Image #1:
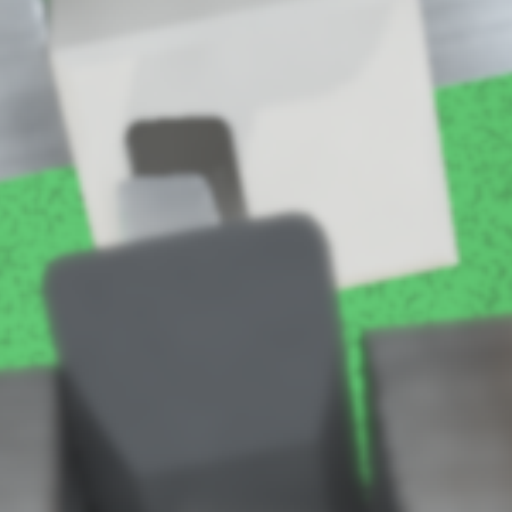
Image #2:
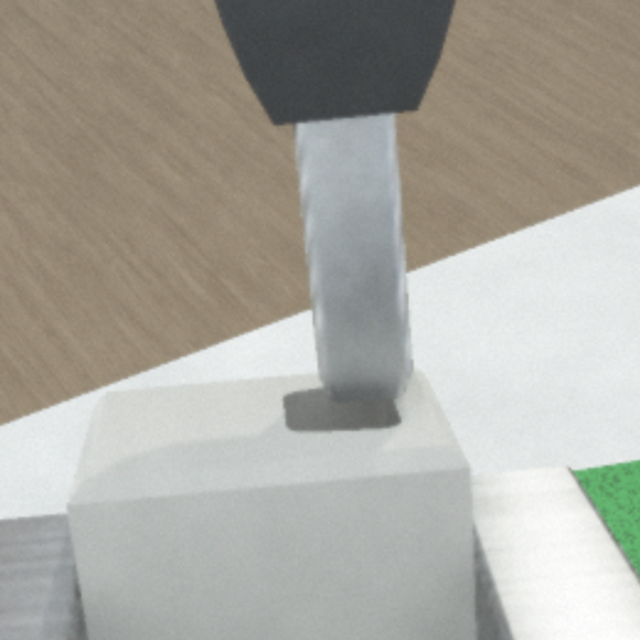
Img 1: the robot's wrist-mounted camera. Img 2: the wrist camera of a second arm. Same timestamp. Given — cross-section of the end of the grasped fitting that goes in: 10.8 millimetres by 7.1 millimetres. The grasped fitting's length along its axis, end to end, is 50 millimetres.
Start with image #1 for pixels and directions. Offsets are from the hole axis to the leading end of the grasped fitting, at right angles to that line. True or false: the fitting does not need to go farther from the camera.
True
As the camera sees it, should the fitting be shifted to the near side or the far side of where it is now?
the near side
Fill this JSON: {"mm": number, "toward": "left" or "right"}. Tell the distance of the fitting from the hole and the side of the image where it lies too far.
{"mm": 2, "toward": "left"}
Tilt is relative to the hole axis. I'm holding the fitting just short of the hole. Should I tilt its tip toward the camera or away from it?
Away from the camera.
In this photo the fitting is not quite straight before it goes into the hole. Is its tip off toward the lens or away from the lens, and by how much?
Toward the lens, 4°
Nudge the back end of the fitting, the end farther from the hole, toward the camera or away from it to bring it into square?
Toward the camera
